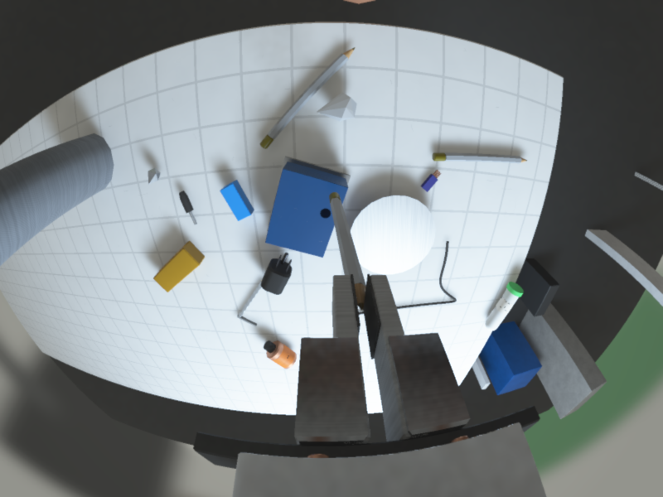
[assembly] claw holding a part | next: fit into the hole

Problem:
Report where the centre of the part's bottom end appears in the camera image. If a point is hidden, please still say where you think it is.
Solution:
(334, 196)

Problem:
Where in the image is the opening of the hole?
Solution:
(325, 213)

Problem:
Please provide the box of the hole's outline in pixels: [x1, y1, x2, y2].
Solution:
[320, 208, 330, 218]

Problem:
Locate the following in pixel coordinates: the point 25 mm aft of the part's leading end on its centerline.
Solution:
(337, 208)

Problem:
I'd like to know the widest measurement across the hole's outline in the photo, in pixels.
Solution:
11

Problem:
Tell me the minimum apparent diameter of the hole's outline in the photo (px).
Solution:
10

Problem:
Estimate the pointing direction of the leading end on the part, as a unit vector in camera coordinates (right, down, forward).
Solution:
[-0.08, -0.53, 0.84]

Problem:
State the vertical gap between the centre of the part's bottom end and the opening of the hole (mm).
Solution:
15

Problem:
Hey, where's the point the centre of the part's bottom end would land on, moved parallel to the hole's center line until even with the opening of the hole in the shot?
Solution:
(333, 191)

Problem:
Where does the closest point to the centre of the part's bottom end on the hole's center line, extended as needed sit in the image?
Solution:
(325, 219)

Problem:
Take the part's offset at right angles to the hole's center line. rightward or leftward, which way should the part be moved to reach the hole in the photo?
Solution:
leftward

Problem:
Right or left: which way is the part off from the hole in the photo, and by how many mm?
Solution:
Right, 8 mm

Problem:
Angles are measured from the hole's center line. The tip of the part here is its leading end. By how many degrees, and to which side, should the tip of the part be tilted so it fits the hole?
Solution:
3° to the right

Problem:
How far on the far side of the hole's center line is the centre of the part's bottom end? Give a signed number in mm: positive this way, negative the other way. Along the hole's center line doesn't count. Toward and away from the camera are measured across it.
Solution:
-22

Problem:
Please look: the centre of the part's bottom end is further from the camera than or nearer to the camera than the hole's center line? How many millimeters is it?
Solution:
22 mm nearer

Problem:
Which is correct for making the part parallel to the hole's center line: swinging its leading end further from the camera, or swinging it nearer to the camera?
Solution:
further

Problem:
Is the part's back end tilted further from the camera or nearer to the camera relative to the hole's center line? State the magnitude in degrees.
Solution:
2° further
